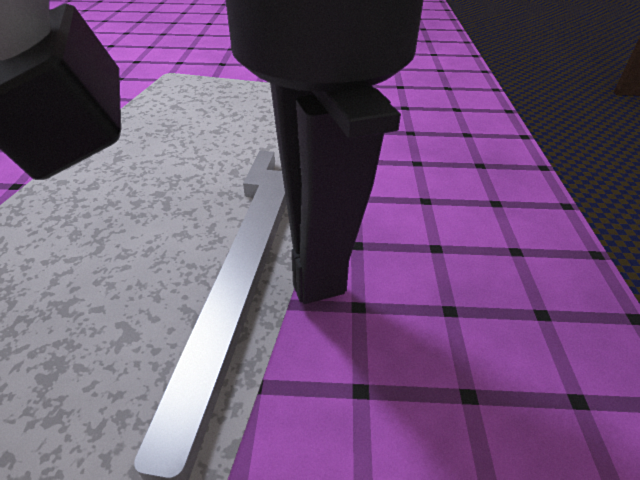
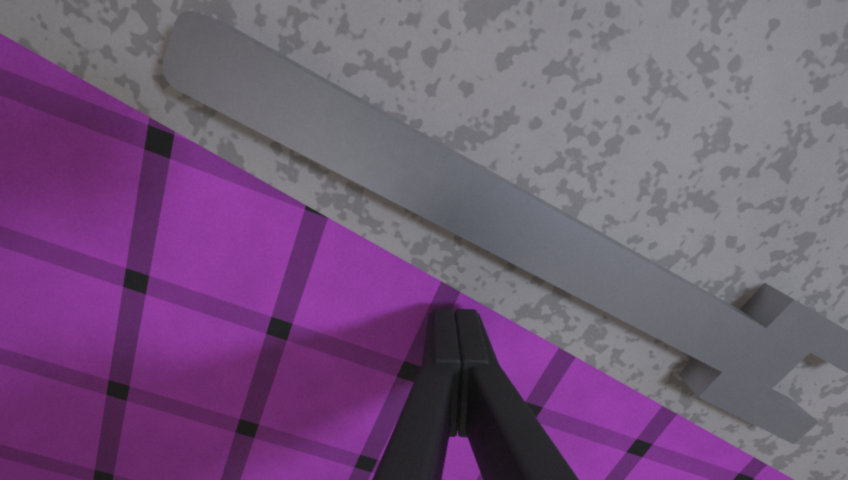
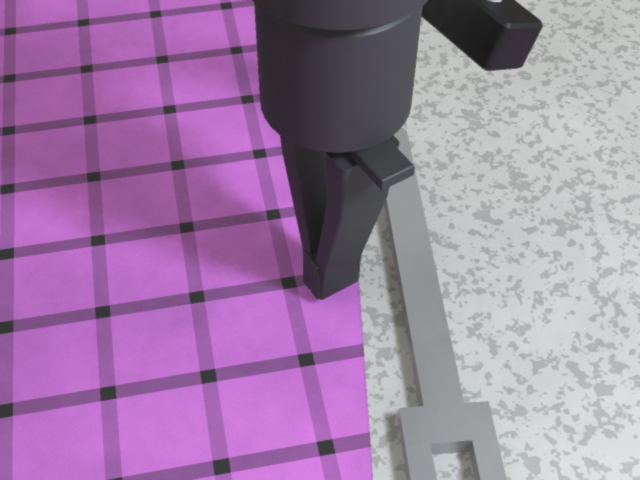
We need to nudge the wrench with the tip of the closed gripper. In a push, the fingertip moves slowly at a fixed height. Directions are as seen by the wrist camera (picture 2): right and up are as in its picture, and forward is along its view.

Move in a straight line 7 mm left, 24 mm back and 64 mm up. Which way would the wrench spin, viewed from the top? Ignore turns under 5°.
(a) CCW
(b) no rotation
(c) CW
c

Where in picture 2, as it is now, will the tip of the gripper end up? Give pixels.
(431, 123)

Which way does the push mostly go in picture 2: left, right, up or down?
up

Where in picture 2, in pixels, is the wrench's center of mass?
(583, 261)
